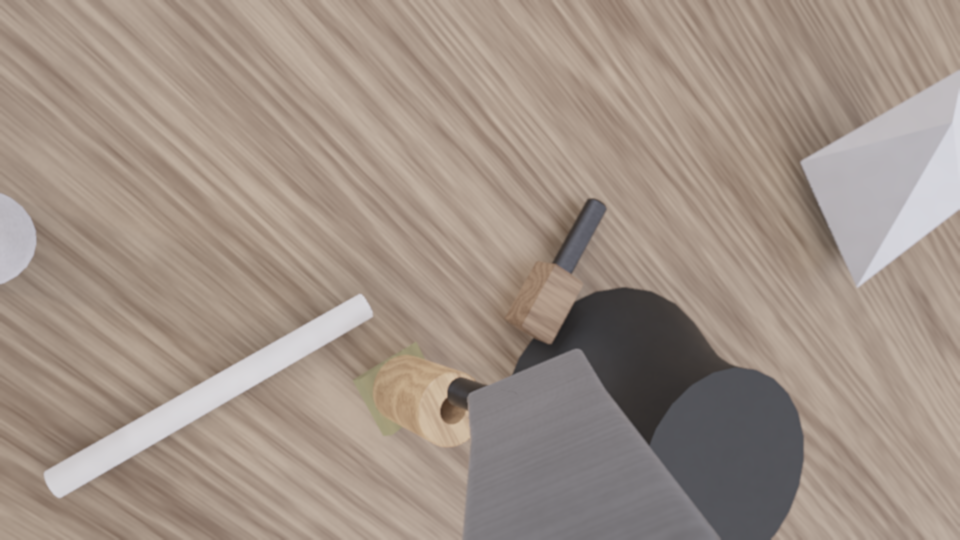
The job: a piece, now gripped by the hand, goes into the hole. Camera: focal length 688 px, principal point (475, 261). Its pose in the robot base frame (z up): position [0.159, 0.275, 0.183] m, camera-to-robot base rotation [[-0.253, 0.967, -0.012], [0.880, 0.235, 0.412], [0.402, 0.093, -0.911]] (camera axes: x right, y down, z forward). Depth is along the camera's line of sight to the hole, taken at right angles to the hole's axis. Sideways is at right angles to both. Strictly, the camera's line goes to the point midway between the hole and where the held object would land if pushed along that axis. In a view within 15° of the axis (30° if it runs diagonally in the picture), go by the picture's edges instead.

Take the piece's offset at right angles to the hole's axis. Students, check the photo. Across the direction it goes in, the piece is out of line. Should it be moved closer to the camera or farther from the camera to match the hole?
Farther
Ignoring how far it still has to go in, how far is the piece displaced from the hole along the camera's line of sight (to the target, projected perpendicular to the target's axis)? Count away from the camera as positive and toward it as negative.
-5.6 mm
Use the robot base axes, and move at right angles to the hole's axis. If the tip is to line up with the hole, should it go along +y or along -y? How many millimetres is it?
4.6 mm +y
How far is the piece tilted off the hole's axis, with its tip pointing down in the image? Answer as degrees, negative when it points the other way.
0
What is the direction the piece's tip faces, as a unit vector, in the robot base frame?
[0.10, -0.10, -0.99]
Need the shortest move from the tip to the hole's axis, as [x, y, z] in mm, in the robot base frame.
[5.5, 4.6, 0.0]
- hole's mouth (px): (453, 409)
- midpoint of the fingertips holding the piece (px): (545, 423)
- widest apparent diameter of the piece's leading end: 23 px
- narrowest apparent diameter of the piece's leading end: 19 px
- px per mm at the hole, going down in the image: 4.2
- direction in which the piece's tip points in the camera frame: [-0.51, -0.02, 0.86]
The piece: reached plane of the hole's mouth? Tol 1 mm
no
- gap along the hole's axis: 7.9 mm
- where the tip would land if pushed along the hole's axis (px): (442, 385)
